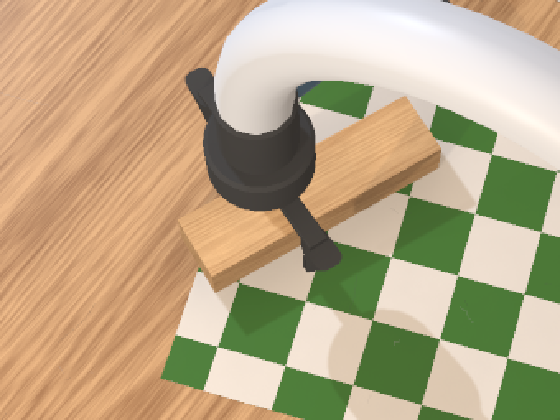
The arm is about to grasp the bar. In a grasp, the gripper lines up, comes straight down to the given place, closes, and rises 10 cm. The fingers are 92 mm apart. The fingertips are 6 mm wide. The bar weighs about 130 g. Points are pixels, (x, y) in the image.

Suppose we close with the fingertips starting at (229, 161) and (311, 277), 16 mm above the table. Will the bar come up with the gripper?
Yes
